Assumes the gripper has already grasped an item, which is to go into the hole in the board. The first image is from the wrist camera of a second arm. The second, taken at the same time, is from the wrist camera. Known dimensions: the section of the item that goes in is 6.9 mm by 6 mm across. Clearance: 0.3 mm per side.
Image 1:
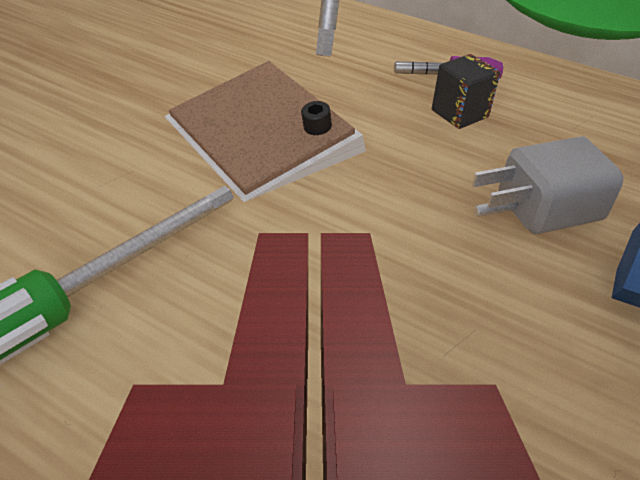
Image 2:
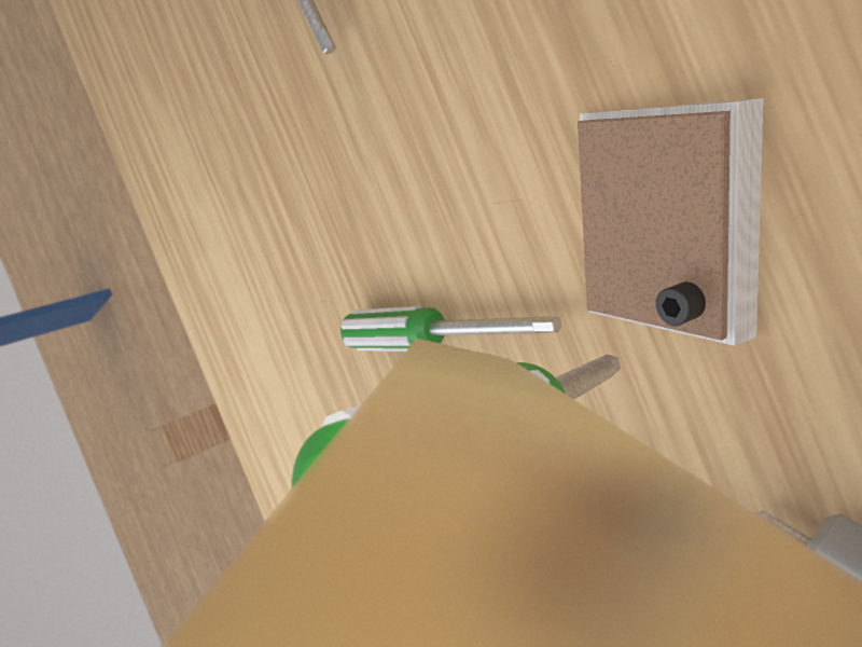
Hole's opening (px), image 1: (315, 109)
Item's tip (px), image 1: (323, 55)
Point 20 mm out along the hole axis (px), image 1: (310, 70)
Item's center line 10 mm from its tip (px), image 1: (326, 28)
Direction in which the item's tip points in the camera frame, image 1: [-0.12, 0.92, 0.37]
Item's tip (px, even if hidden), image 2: (610, 364)
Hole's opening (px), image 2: (671, 307)
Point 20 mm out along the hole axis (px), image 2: (630, 324)
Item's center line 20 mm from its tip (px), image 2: (593, 373)
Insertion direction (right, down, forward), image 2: [0.81, -0.27, 0.52]
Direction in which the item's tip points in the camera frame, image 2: [0.47, -0.07, 0.88]
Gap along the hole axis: 31.2 mm
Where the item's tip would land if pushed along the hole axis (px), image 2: (674, 336)
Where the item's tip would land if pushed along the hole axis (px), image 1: (330, 118)
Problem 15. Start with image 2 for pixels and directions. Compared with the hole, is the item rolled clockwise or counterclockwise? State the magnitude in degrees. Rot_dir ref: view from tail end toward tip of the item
10° clockwise
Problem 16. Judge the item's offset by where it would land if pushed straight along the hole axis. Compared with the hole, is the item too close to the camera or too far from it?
Too far
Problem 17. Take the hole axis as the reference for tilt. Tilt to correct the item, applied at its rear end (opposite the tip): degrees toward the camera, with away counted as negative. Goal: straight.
-31°
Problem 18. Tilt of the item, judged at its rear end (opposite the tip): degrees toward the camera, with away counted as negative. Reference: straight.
31°
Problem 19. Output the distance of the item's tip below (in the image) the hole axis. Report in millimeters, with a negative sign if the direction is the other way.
+9.0
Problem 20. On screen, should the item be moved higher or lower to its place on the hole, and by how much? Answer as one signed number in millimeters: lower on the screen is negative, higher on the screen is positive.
+9.0 mm
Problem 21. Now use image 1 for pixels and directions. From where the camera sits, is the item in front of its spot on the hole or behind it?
in front
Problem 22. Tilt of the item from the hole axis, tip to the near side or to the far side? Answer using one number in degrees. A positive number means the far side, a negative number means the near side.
-28
